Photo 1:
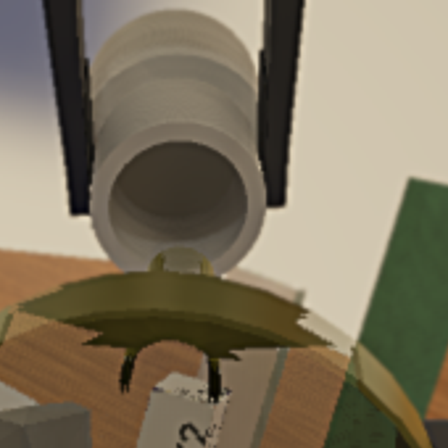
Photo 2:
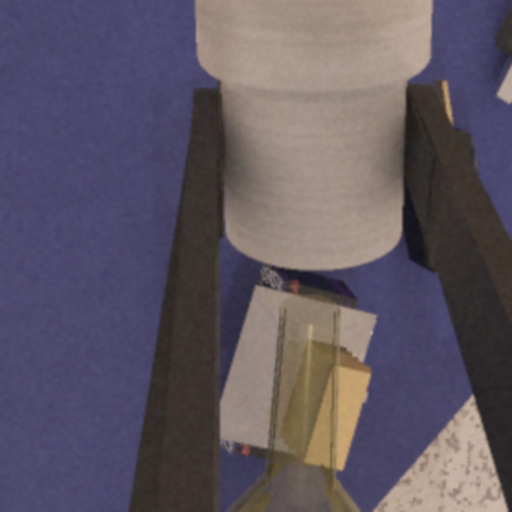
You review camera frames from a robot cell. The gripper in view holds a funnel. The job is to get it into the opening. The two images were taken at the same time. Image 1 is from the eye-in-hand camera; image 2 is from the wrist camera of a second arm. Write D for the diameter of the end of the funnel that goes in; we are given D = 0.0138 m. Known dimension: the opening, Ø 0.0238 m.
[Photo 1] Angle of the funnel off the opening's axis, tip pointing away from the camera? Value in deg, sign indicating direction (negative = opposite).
1.9

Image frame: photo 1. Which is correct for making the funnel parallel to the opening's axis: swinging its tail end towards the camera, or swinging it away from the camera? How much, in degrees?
1.9° away

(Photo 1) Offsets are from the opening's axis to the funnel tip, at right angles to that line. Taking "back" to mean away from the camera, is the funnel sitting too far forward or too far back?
too far back

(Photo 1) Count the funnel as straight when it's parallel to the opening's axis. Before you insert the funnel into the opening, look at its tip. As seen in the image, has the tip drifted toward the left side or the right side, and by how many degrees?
The right side, 3.1 degrees

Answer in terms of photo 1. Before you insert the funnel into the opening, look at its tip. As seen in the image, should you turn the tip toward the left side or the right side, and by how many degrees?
The left side, 3.1 degrees

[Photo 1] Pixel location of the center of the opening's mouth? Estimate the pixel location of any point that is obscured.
[177, 207]

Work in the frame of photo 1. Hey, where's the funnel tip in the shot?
[179, 279]

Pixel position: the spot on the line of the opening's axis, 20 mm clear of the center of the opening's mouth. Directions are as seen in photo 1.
[180, 251]

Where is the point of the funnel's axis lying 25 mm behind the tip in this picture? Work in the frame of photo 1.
[173, 343]

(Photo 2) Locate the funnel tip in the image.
[310, 309]

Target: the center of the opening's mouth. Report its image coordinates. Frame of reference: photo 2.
[312, 226]

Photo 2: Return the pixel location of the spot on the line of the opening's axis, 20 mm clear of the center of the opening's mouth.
[313, 326]

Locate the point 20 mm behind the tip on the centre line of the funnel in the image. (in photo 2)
[304, 402]

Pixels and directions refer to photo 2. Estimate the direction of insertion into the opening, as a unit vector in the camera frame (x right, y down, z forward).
[-0.03, -0.95, -0.30]

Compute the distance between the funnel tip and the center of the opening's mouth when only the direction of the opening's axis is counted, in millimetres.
19

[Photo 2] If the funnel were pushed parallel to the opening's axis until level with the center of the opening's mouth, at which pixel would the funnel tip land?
[310, 213]

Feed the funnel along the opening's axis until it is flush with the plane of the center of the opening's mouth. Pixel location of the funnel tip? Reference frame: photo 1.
[177, 234]

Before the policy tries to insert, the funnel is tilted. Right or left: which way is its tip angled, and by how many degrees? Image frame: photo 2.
Right, 3.0 degrees
